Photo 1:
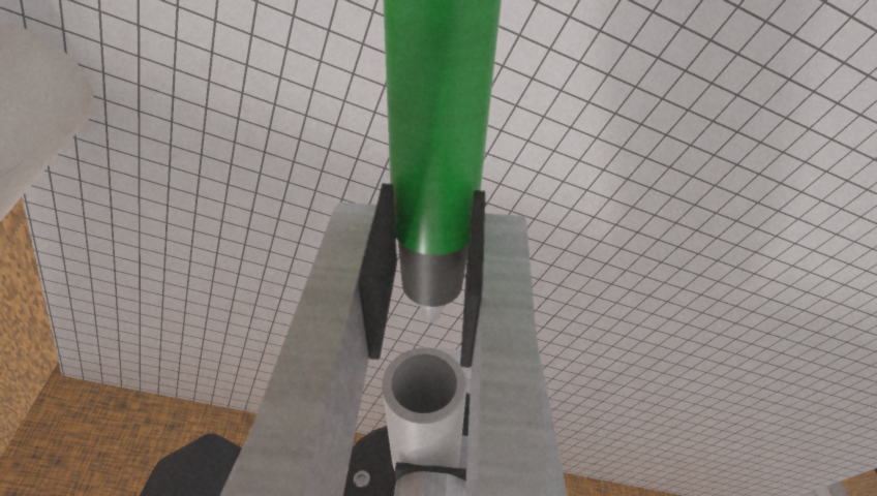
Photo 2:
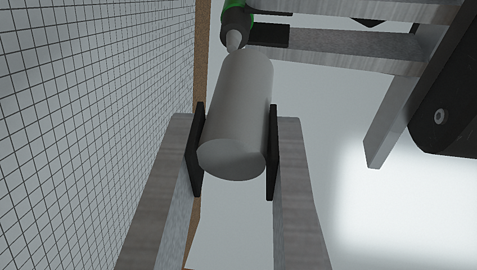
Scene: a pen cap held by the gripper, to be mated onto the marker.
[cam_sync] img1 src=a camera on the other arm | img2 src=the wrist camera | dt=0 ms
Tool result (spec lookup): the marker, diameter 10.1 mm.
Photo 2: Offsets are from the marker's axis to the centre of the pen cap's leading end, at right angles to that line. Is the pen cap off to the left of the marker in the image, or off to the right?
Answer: It's off to the right.
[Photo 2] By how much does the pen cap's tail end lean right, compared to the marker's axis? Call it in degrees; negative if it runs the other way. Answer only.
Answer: -3.0
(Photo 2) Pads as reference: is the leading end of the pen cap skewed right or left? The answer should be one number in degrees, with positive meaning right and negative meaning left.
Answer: 4.3
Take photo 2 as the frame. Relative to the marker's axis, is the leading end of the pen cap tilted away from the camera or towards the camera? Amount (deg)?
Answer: 1.4° towards
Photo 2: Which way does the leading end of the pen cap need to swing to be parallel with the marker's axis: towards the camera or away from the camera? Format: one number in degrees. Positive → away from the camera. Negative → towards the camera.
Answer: 1.4
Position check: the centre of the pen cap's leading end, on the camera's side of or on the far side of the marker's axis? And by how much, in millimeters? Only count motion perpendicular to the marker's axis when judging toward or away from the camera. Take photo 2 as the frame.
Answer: 1.1 mm to the camera's side
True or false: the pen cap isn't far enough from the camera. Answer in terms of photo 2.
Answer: True
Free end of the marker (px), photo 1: [431, 314]
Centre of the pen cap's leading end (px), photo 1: [424, 382]
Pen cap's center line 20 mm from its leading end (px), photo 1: [425, 434]
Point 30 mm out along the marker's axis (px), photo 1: [427, 411]
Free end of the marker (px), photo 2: [231, 49]
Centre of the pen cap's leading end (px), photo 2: [247, 71]
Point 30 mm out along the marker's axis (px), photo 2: [218, 120]
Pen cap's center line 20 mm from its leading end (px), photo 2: [237, 124]
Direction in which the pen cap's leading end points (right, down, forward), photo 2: [0.14, -0.75, 0.65]
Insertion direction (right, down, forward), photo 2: [0.08, -0.74, 0.67]
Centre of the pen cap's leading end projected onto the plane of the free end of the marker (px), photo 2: [249, 48]
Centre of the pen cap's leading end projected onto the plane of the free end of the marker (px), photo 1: [425, 341]
